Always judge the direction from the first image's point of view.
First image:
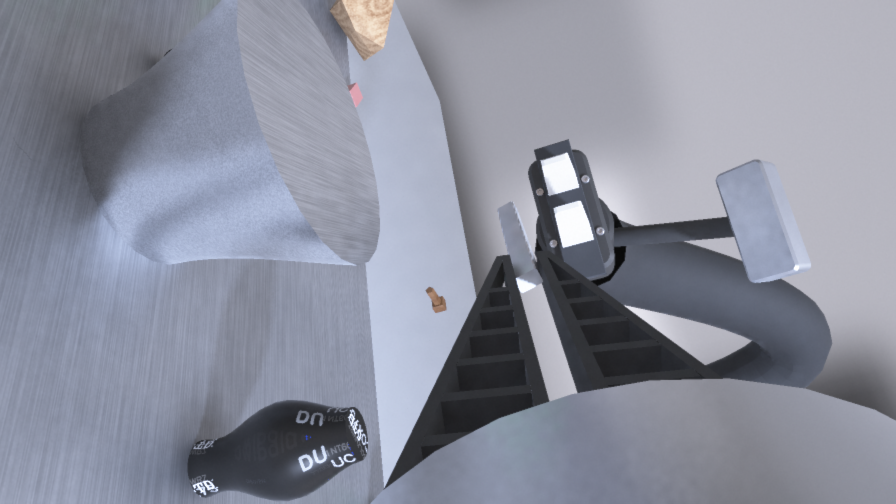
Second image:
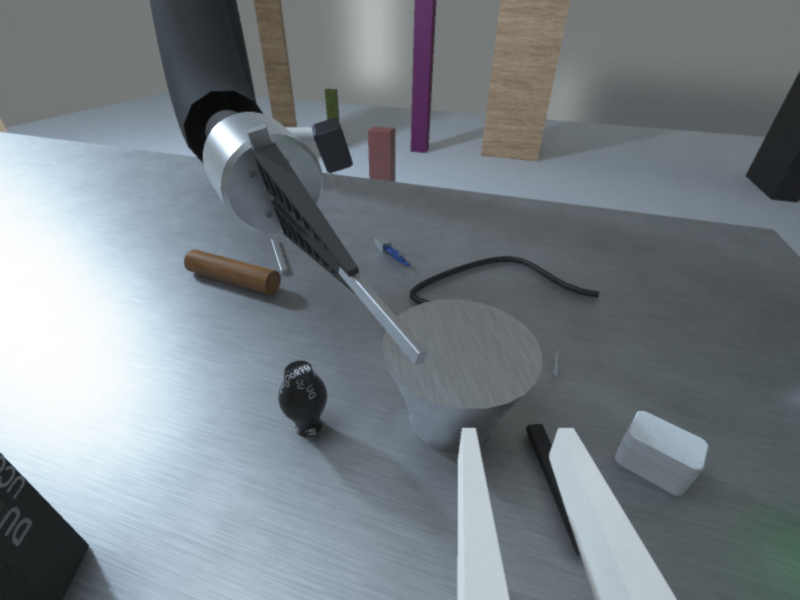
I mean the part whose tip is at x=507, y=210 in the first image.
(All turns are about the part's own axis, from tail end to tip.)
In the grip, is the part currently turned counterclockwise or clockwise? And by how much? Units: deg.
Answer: 23° counterclockwise
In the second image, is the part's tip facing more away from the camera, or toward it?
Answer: toward
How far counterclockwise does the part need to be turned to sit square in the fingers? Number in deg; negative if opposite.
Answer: -23
